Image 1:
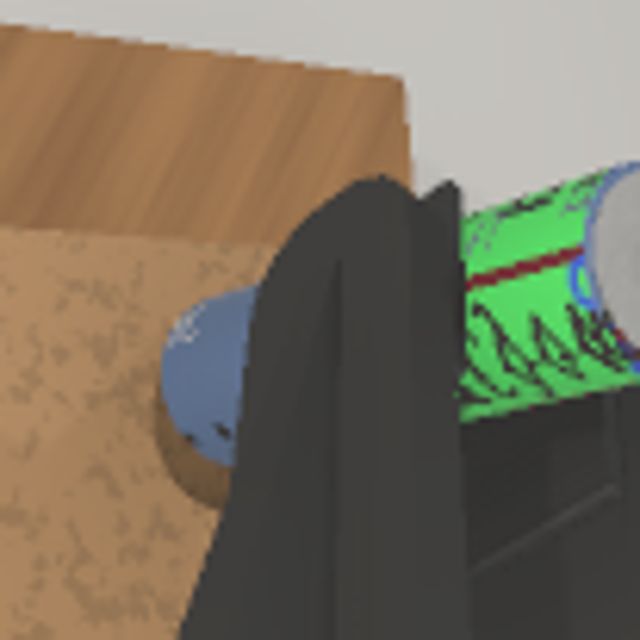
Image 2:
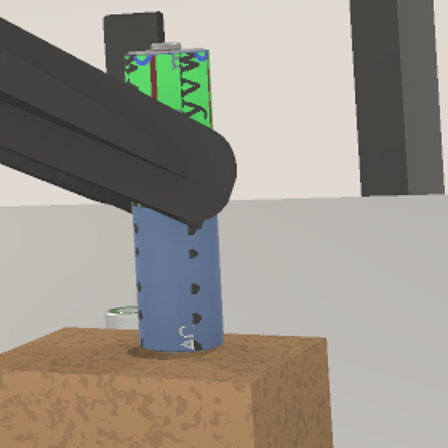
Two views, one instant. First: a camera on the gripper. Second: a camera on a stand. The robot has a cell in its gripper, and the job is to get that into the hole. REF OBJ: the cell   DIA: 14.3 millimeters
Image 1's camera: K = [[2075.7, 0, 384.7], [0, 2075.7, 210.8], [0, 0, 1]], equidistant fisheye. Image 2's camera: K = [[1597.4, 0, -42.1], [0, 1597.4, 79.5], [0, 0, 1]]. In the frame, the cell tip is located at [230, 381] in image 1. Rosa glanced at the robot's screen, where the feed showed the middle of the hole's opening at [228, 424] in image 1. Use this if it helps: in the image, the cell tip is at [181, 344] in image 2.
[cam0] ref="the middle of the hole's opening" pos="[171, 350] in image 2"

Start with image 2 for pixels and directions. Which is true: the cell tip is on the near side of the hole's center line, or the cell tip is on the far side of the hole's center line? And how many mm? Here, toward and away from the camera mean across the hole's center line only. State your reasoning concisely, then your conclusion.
Image 2: tip at [181, 344], hole at [171, 350]
Image 1: tip at [230, 381], hole at [228, 424]
Let g be the gap along the axis, d the offset away from image 2's camera, and s the offset to the right in image 2
s ≈ 1.7 mm
In image 2 it looks 0.9 mm out along the axis: 0.98 g + 0.2 d = 0.9
In image 1 it looks -3.4 mm across the axis (down is positive): -0.98 d - 0.2 s = -3.4
Solving: g = 0.3 mm, d = 3.1 mm
So: Far side, 3.1 mm
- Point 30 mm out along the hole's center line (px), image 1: [458, 364]
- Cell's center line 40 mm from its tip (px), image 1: [560, 293]
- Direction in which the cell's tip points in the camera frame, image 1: [-0.63, 0.21, 0.75]
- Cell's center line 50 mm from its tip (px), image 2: [166, 50]
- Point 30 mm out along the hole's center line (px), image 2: [160, 172]
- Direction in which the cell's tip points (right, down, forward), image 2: [0.06, 1.00, 0.04]
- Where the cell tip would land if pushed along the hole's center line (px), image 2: [181, 346]
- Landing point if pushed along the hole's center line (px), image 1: [228, 382]

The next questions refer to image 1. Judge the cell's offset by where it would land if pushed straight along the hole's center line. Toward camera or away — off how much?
1.1 mm away from the camera.

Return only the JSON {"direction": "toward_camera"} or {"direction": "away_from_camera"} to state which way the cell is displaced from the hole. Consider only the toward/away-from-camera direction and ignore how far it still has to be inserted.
{"direction": "away_from_camera"}

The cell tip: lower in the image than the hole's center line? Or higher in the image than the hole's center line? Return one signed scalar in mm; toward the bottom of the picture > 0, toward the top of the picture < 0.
-3.4
